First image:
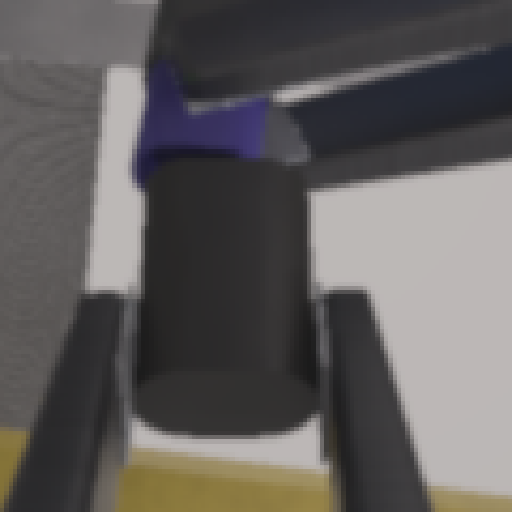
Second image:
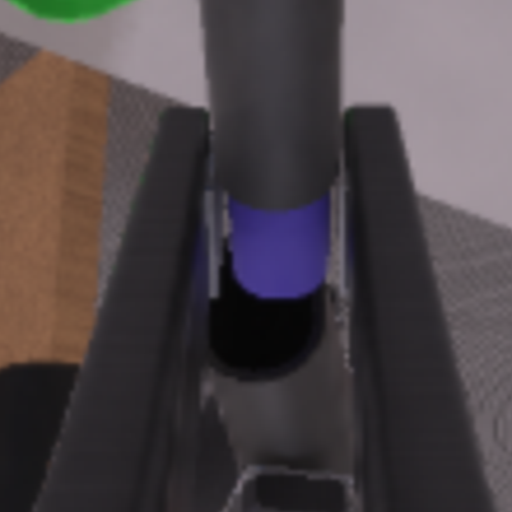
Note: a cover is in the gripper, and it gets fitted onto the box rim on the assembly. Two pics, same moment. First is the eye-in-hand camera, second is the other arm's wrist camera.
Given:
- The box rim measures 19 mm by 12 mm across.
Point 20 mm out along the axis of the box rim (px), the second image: (283, 310)

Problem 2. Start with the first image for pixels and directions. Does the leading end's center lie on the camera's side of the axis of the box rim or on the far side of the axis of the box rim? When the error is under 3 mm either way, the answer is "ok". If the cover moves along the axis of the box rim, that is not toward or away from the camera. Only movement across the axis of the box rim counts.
Camera's side

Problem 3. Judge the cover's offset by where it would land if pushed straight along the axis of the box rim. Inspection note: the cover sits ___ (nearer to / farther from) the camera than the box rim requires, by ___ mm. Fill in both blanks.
Nearer to, 3.7 mm

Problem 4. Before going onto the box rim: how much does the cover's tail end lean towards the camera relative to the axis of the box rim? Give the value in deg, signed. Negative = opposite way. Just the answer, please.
-7

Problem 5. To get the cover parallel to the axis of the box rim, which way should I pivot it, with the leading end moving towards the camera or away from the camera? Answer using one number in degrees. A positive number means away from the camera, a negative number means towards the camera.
7
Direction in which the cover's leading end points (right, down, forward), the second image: [-0.14, -0.74, -0.66]

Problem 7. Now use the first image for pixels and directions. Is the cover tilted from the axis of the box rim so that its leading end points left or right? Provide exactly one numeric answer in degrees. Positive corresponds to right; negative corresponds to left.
-6
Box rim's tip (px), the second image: (280, 231)

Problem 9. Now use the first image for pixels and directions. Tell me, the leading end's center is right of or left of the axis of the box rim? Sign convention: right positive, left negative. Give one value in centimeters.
0.51

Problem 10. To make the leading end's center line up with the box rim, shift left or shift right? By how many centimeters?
Left, 0.51 cm
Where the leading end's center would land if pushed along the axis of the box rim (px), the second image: (257, 271)
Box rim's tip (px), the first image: (193, 174)
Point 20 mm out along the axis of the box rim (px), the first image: (177, 274)
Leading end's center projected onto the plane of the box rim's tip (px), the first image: (231, 161)
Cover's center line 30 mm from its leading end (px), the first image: (225, 378)
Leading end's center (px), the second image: (259, 299)
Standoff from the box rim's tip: 0.67 cm
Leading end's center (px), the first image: (227, 193)
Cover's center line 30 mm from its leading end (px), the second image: (295, 420)

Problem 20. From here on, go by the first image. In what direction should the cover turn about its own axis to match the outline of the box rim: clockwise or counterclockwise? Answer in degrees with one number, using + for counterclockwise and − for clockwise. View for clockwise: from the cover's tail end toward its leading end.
2

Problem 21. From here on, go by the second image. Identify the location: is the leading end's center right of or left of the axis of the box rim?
Left

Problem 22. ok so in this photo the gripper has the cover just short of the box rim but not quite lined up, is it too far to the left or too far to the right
too far to the left
